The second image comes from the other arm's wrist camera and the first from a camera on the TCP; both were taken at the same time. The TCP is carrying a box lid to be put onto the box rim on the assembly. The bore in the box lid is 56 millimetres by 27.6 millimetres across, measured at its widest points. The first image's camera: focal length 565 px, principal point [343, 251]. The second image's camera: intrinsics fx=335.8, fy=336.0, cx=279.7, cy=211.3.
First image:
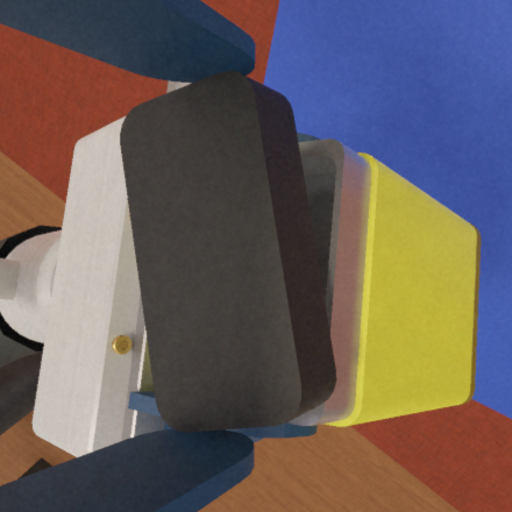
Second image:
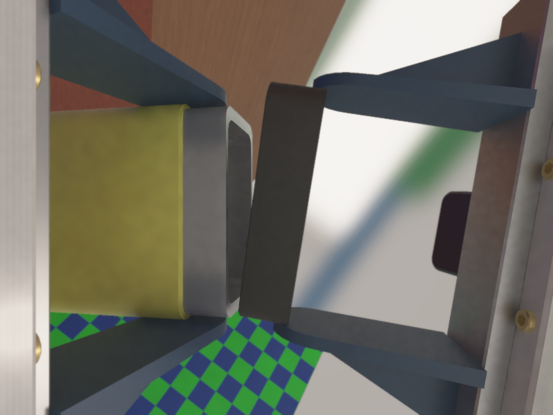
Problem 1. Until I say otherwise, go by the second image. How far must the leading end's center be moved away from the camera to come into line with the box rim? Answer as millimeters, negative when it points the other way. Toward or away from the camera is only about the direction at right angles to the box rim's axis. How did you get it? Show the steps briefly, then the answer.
The second image: leading end at [261, 200], box rim at [241, 211]
The first image: leading end at [246, 254], box rim at [278, 276]
Let g be the gap along the axis, d the offset away from the second image's camera, and s the offset downward in the second image
s ≈ -3.2 mm
In the second image it looks 5.5 mm out along the axis: 0.96 g + 0.28 d = 5.5
In the first image it looks 6.7 mm out along the axis: 0.61 g - 0.78 d - 0.14 s = 6.7
Solving: g = 6.6 mm, d = -2.9 mm
=> 2.9

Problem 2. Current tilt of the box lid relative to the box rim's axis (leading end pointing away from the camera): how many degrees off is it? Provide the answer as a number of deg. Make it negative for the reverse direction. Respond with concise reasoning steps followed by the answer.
If it were straight, the box lid would be seen about 77° from end-on
It's seen about 82° from end-on
Its tail end leans 82 - 77 = 5° farther from the camera, so its leading end points closer to the camera
=> -5

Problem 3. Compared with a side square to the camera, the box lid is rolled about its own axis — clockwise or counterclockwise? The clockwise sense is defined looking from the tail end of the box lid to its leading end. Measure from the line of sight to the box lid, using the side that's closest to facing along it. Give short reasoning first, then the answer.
Across its leading end, its midline runs from [248, 298] to [276, 88]
Square to the camera, that would run from [244, 305] to [278, 93]
So it's rolled about 10° counterclockwise
=> counterclockwise

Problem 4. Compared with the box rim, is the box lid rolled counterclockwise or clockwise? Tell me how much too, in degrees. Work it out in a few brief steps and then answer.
Across its leading end, its midline runs from [248, 298] to [276, 88]
Matched to the box rim, that would run from [244, 305] to [278, 93]
So it's rolled about 11° counterclockwise
=> counterclockwise, 11°

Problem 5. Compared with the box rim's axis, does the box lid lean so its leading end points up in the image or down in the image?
up

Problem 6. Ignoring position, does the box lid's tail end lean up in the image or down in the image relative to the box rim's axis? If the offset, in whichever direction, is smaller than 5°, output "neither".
down

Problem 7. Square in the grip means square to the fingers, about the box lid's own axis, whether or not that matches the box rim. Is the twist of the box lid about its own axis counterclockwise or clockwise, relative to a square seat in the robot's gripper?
counterclockwise
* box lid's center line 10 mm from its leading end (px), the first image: [213, 254]
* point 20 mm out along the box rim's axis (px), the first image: [206, 260]
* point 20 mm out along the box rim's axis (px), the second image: [311, 211]
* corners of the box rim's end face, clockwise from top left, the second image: [226, 102], [252, 127], [252, 295], [226, 321]
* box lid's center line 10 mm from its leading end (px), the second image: [297, 206]
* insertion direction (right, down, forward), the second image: [-0.99, 0.00, 0.17]
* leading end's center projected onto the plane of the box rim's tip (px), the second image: [237, 200]
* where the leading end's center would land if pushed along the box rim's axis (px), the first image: [268, 260]

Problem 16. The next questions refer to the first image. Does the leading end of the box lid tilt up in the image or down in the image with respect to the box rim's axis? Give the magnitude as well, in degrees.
up, 8°

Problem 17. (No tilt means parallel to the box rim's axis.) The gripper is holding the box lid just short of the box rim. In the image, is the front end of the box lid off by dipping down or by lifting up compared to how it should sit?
up
